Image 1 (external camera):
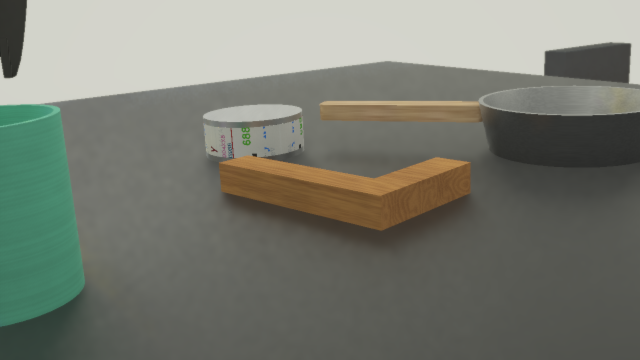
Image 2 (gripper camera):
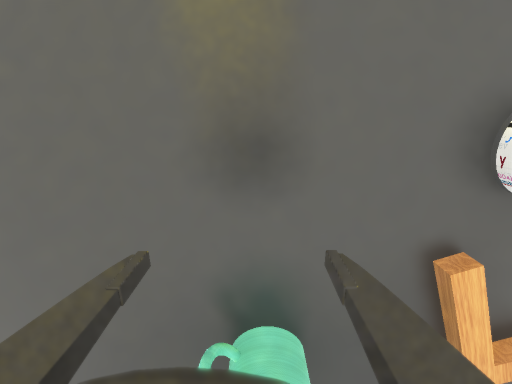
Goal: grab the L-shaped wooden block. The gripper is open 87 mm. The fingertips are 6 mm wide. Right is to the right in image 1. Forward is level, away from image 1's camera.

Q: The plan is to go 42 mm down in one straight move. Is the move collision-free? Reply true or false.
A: true
